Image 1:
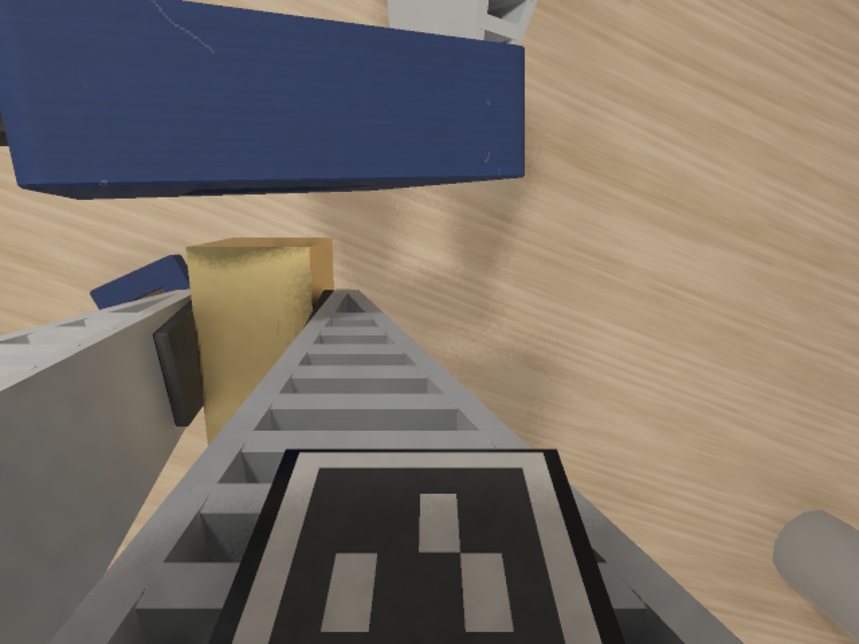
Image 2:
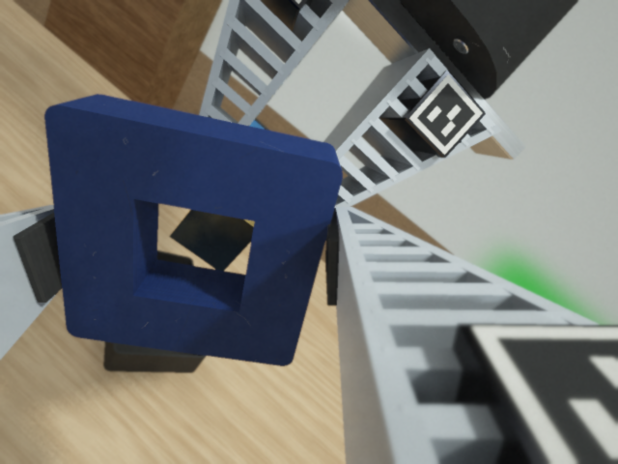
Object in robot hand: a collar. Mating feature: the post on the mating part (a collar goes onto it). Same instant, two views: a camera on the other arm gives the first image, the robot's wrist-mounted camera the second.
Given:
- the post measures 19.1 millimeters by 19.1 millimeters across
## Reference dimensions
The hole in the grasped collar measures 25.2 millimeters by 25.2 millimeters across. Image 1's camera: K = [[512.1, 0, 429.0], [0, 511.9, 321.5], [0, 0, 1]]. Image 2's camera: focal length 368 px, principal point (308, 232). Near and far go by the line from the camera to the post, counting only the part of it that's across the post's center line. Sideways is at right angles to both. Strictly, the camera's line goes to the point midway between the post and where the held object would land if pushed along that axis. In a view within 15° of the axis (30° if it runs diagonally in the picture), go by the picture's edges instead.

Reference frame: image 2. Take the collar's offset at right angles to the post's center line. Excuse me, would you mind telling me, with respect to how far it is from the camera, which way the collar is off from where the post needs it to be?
Too near the camera

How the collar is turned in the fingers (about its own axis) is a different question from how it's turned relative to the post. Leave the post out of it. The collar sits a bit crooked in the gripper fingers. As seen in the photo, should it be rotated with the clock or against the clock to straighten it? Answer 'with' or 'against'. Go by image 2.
against

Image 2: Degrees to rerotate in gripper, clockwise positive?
-12.4°

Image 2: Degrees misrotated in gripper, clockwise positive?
+12.4°

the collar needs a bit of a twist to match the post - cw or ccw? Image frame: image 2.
cw

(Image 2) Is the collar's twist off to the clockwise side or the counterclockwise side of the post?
counterclockwise

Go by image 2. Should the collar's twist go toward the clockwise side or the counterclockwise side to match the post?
clockwise

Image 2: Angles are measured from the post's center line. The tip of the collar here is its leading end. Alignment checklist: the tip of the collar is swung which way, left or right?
left
